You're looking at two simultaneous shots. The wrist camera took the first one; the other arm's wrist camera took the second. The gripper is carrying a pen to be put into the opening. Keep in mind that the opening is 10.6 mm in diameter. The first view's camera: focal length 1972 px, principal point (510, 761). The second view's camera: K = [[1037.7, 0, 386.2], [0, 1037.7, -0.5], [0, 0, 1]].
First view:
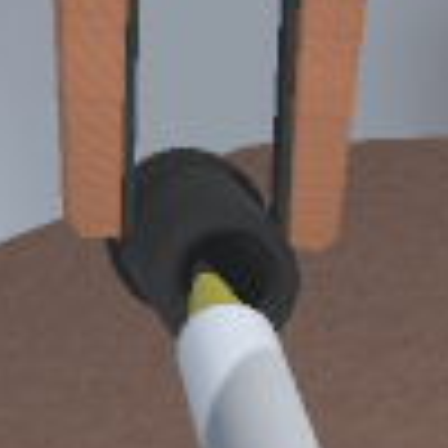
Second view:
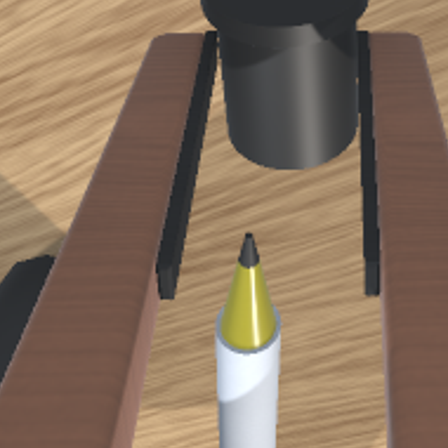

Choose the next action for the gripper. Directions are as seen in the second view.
Swing the pen's rear end 4 deg right and 6 deg to the near side, pivoting on its leading end. Shift the pen 7 mm right and 5 mm to the far side. Then slide it straight in.
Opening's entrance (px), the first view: (226, 282)
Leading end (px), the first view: (200, 266)
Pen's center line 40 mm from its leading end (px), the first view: (252, 427)
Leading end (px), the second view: (249, 235)
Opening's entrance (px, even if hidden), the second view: (293, 123)
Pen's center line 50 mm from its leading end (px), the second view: (247, 408)
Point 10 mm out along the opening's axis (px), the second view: (296, 176)
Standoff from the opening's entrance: 15 mm
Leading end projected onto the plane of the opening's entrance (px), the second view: (240, 154)
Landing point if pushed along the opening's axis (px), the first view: (173, 230)
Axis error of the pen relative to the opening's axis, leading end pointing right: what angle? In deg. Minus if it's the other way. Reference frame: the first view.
5
